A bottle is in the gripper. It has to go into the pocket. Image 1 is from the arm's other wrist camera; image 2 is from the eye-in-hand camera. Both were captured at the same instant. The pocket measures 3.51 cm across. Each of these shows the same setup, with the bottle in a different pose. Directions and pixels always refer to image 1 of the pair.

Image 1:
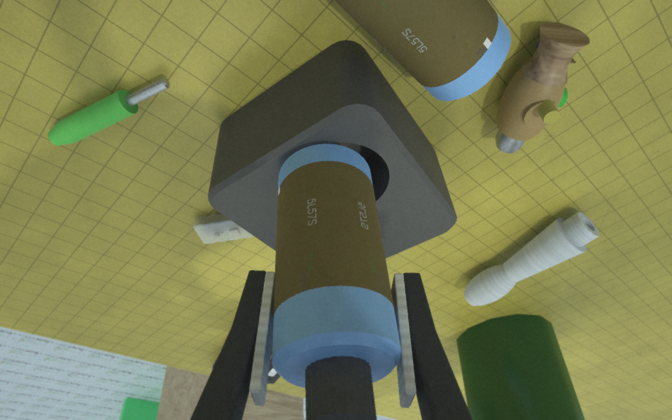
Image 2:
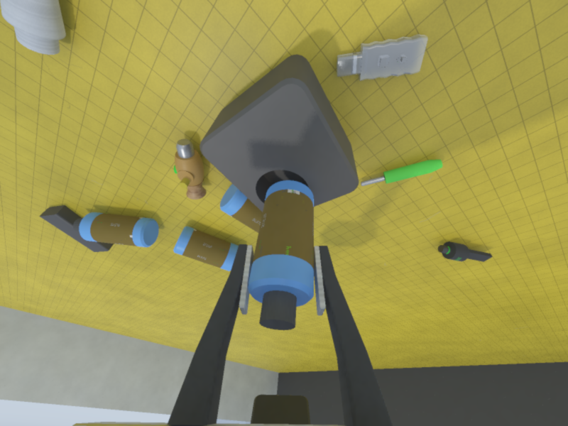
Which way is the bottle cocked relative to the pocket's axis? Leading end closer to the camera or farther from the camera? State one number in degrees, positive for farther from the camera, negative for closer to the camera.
1

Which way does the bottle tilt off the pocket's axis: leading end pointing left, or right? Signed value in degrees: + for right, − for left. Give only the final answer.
0

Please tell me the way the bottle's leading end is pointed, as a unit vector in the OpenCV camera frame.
[-0.06, -0.74, 0.67]

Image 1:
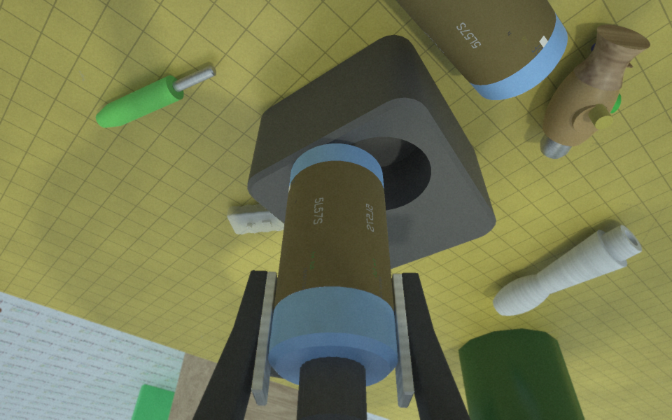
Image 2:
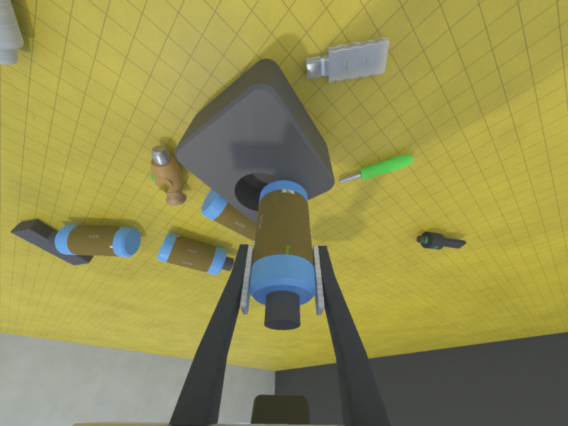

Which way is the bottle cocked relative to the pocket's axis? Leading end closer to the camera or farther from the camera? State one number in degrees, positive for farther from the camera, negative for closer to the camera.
0

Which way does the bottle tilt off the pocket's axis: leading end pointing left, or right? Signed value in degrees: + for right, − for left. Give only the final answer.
0

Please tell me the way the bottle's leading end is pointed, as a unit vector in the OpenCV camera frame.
[0.02, -0.75, 0.67]

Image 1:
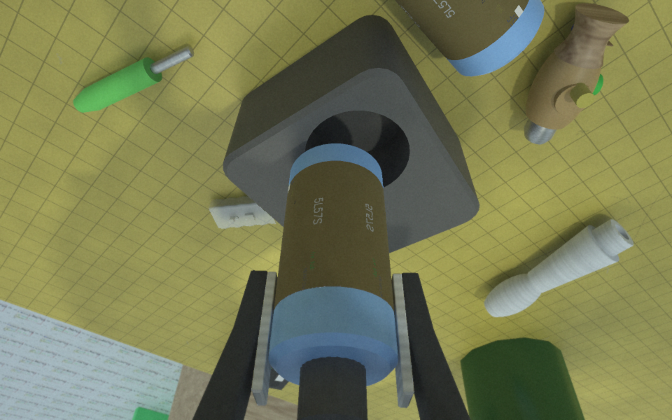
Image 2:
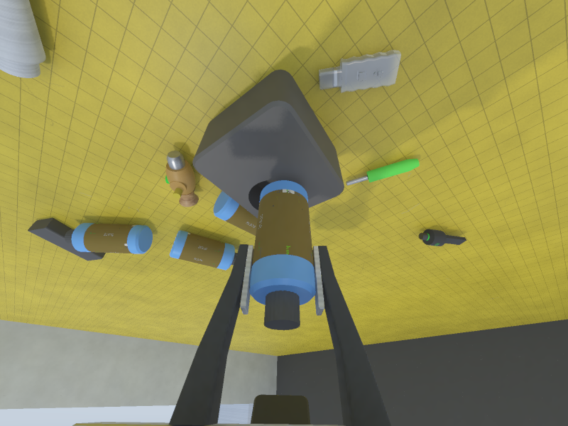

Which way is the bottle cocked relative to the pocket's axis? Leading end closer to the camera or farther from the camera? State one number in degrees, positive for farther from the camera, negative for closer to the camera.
-3

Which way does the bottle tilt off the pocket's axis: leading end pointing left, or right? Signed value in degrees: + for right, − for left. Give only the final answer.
0

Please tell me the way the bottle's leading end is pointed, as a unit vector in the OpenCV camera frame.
[0.01, -0.75, 0.67]

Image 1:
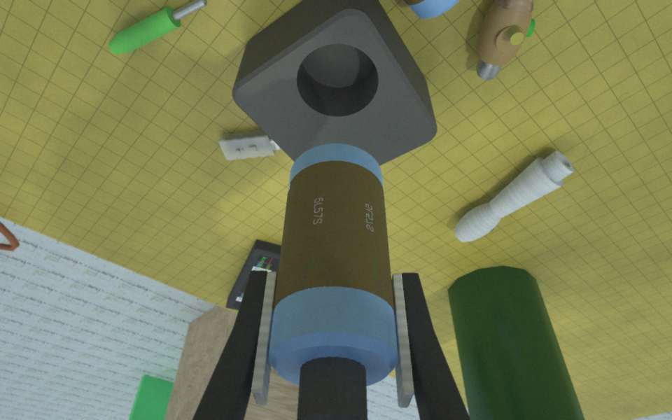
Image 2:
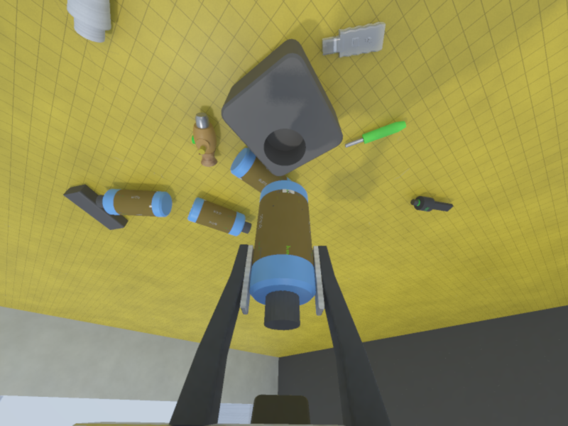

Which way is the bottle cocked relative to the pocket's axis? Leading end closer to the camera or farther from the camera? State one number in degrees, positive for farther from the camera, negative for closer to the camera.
0

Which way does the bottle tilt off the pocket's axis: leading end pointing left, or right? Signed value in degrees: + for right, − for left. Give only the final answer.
0

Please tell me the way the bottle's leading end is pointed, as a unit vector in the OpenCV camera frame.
[0.01, -0.75, 0.67]

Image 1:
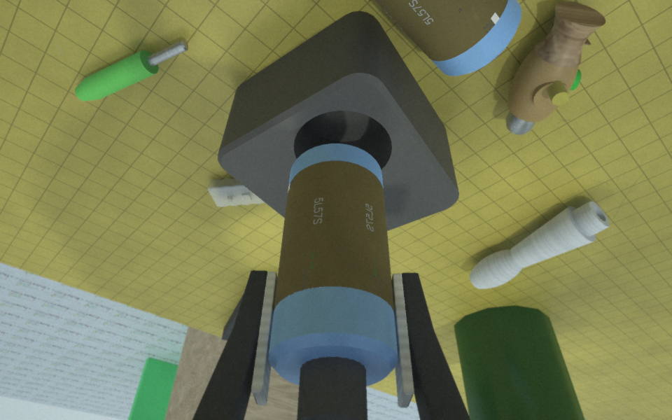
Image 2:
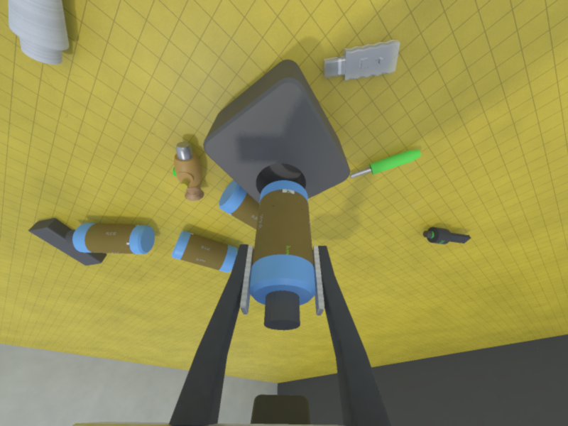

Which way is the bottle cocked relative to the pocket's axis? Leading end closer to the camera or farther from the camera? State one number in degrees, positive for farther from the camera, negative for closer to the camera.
3

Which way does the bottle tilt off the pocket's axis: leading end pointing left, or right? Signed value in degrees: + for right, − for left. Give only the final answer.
-1

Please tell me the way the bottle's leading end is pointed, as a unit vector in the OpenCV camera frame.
[0.01, -0.75, 0.67]

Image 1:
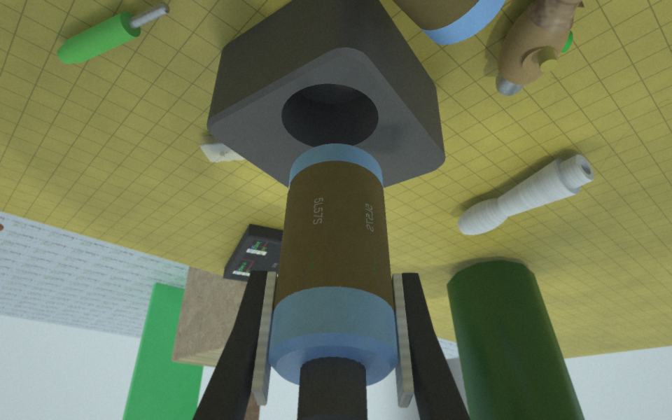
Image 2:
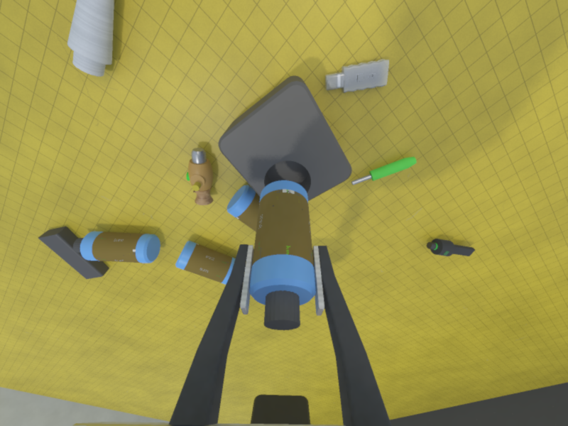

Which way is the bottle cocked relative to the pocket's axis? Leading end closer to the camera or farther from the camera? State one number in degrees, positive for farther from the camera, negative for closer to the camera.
13

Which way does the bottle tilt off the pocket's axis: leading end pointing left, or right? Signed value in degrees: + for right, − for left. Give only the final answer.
0

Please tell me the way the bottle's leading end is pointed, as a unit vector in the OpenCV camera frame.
[0.01, -0.75, 0.67]
